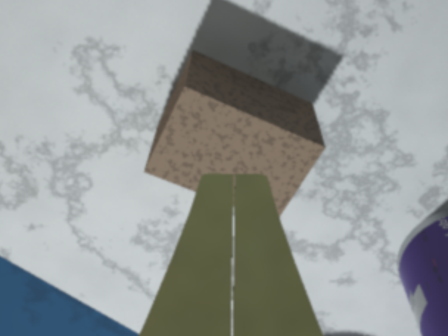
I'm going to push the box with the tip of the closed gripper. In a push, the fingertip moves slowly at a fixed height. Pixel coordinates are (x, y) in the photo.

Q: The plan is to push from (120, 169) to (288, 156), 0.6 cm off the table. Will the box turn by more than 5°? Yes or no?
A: Yes

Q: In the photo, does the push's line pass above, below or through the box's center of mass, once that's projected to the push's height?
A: Below it

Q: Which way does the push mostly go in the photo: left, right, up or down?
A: right
